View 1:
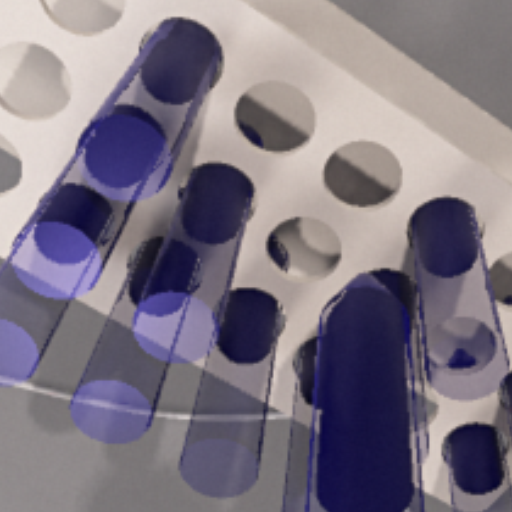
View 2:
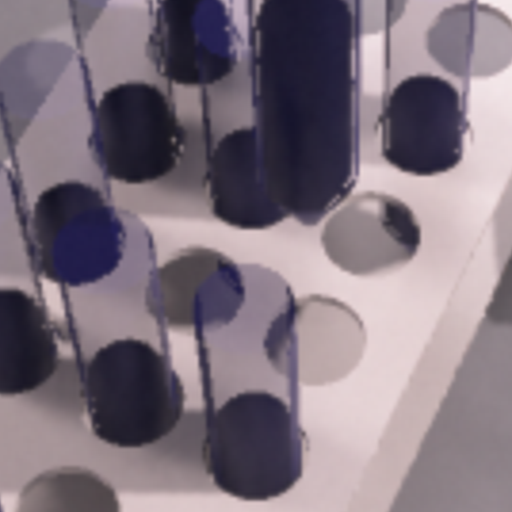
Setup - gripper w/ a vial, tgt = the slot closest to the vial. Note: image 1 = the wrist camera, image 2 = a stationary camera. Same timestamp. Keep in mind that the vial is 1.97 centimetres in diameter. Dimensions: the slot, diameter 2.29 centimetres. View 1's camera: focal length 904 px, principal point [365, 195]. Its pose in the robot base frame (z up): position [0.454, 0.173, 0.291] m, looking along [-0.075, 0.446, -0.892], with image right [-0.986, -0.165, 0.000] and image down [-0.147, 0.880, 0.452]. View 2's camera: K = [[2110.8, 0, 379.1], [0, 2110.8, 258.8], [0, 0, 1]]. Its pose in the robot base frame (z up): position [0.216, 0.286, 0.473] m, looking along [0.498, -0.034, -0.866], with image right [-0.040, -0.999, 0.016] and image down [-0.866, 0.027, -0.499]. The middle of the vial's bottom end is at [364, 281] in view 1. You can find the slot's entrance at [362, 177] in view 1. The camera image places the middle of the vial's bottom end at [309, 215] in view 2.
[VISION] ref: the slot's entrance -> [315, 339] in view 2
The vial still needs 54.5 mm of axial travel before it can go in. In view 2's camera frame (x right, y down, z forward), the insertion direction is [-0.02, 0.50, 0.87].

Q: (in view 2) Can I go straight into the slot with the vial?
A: Yes. It's lined up and straight, so slide it straight in.
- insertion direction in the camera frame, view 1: [0.00, -0.45, 0.89]
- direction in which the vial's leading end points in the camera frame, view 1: [0.00, -0.45, 0.89]
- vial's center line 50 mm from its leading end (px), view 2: [305, 73]
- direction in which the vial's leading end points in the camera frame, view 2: [-0.02, 0.50, 0.87]
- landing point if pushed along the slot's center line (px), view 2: [312, 342]
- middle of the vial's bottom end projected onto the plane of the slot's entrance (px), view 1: [364, 179]
